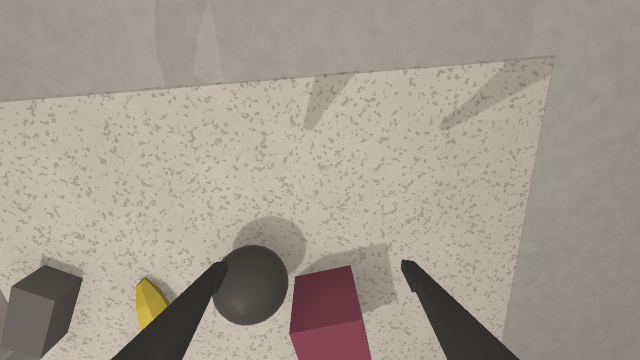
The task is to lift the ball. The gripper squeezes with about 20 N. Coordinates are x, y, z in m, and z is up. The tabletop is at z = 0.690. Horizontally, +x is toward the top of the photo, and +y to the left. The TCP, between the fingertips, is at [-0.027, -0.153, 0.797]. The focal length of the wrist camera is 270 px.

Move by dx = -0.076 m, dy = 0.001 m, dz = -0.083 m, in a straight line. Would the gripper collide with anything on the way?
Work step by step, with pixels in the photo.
Path of the gripper's tip: [315, 264] to [314, 279]
Height above the table: 0.107 m to 0.024 m
After 0.072 m, a finger hits the ball at [249, 278].
Answer: Yes

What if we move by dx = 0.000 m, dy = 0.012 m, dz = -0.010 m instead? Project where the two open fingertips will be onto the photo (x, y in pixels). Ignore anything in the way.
[211, 254] and [374, 253]

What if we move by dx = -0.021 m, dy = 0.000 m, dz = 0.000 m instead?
[232, 298] and [397, 296]
